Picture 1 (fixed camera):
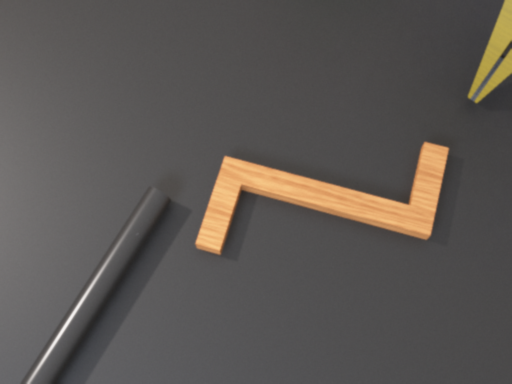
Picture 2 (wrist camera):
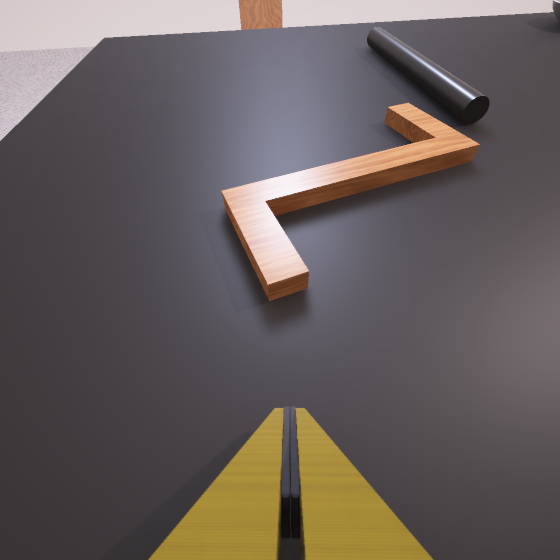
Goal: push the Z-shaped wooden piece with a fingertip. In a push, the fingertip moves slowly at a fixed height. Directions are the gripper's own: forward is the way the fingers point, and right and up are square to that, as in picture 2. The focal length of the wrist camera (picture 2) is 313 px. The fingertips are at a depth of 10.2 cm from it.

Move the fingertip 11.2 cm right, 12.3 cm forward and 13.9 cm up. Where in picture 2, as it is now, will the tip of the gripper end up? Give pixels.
(448, 138)

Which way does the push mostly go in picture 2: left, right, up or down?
up

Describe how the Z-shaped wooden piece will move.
It slides, and turns counterclockwise by about 10° (seen from above).
